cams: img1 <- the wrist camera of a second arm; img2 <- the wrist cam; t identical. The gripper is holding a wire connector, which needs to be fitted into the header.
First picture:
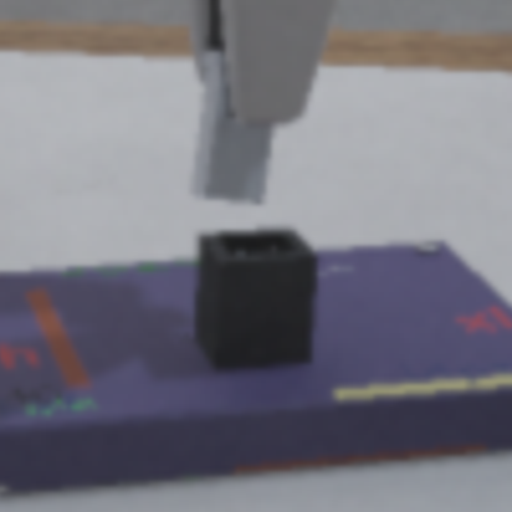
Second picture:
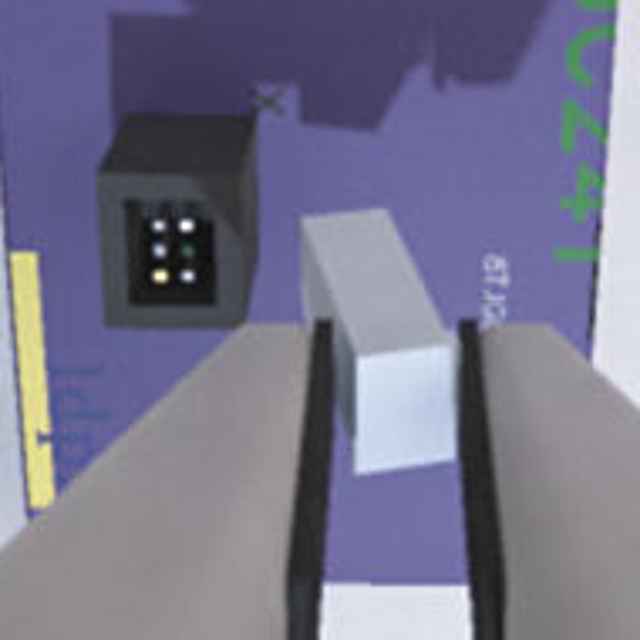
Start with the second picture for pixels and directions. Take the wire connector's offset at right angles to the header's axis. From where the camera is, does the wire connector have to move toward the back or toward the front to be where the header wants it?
back
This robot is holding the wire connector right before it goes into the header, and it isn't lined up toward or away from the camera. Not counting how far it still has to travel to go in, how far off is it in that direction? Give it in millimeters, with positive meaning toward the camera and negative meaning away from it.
+3.8 mm
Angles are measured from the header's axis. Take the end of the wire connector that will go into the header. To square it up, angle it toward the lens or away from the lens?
Away from the lens
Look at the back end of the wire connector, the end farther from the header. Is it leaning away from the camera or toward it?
Away
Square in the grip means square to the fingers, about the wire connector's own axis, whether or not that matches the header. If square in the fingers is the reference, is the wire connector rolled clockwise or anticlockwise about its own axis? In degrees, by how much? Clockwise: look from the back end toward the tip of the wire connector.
Clockwise, 1°
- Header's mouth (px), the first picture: x=257, y=244
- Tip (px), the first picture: x=226, y=199
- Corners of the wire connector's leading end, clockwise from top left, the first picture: x=190, y=195, x=248, y=201, x=263, y=204, x=204, y=198
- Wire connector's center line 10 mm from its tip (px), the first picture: x=235, y=135
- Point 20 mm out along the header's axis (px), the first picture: x=264, y=114
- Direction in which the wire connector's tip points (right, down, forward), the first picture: [-0.11, 0.98, 0.19]
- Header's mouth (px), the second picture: x=171, y=253
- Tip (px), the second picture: x=342, y=258
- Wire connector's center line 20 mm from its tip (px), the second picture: x=399, y=393
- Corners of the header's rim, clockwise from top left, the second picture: x=123, y=199, x=214, y=200, x=217, y=307, x=128, y=305
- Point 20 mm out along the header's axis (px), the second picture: x=136, y=353
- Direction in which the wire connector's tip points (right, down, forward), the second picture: [-0.25, -0.51, 0.82]
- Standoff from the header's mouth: 1.8 mm
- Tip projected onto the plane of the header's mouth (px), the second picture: x=343, y=250
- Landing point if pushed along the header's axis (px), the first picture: x=226, y=210
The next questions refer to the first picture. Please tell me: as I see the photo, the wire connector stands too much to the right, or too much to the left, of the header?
Too much to the left
